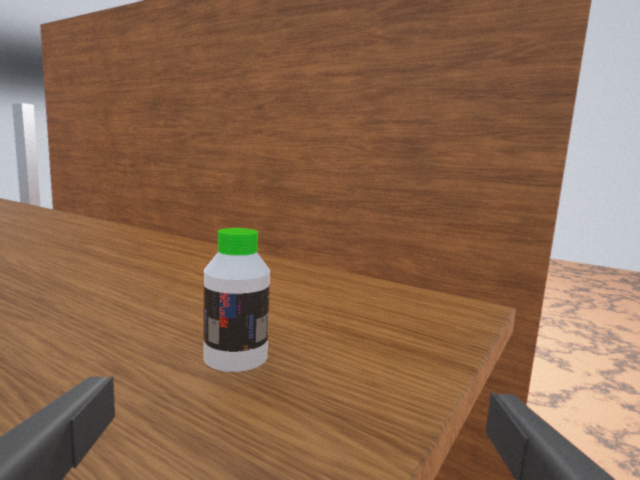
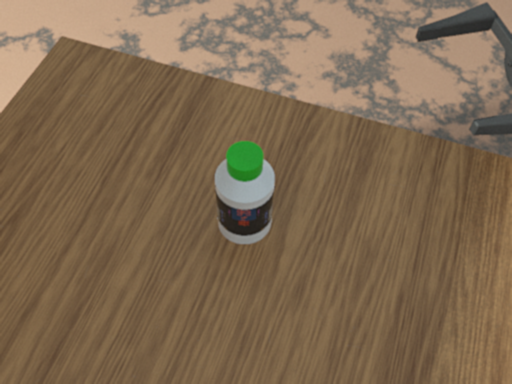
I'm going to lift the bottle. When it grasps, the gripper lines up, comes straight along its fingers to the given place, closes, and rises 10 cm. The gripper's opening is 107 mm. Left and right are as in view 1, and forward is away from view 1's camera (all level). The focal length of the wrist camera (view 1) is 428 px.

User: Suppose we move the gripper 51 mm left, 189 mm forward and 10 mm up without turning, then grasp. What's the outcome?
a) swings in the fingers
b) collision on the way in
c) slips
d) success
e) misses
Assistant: d
